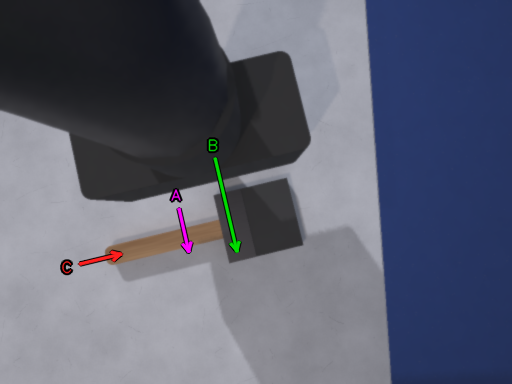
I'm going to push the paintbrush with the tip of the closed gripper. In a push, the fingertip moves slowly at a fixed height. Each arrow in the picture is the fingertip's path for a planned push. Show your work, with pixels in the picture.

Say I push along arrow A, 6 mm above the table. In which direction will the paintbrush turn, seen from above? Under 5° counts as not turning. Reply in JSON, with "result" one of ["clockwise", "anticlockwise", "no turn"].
Center of mass: (226, 227)
Path: (179, 209) to (188, 251)
Looking along the push, its line passes 40 mm right of the center of mass.
Pushing on the right turns it counterclockwise.
Answer: {"result": "anticlockwise"}
